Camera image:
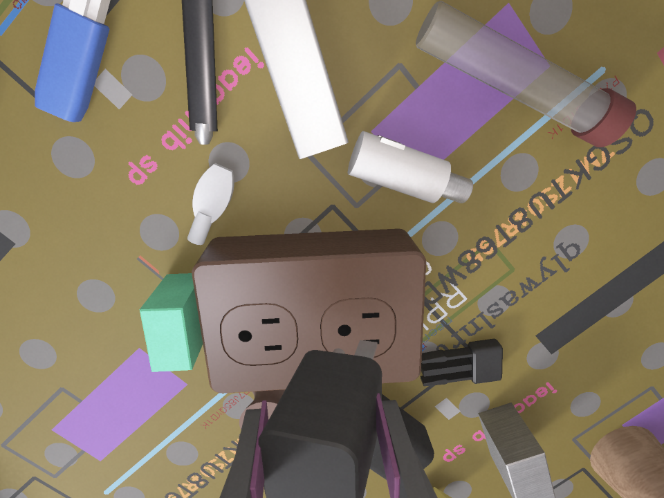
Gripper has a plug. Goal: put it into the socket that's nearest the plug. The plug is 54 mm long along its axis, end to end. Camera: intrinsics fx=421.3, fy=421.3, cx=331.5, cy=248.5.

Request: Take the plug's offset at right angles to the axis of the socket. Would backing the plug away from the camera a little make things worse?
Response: No
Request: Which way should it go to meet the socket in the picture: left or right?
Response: Right
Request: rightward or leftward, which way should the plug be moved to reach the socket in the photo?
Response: rightward
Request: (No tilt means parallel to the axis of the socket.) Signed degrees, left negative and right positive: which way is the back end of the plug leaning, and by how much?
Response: -19°
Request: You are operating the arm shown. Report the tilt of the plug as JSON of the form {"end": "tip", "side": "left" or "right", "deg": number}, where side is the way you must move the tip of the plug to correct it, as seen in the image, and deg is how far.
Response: {"end": "tip", "side": "left", "deg": 19}
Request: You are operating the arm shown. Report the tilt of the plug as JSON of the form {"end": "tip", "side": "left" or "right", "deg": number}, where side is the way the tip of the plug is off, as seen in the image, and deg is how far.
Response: {"end": "tip", "side": "right", "deg": 19}
